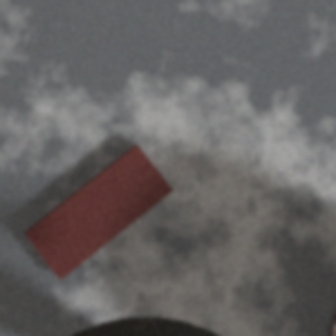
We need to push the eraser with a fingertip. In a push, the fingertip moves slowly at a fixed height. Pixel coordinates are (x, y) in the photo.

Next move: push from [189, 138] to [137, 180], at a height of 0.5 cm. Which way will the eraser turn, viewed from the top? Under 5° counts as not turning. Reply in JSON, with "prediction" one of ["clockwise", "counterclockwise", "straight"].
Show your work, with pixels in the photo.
In the photo, it goes mostly left.
The center of mass is at [98, 211].
The push's line passes through the center of mass.
Pushing left, through the center of mass, slides it with almost no turn.
Answer: {"prediction": "straight"}
